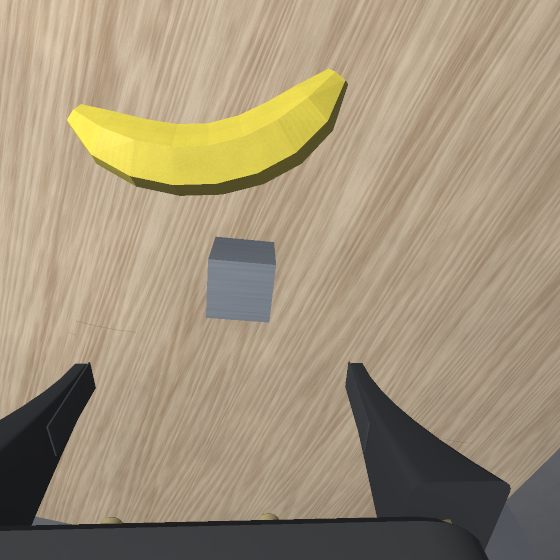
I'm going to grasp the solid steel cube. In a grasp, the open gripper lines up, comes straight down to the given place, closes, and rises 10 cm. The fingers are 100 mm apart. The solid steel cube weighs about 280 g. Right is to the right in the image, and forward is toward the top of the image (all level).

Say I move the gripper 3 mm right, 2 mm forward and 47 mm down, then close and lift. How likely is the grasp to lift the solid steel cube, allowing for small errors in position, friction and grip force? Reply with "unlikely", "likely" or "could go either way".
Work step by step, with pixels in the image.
Open fingertips: [135, 310] and [333, 311]
Their height above the table: 35 mm
Way in: clear.
Between the pads: nothing. They close 2 mm short of it.
Answer: unlikely
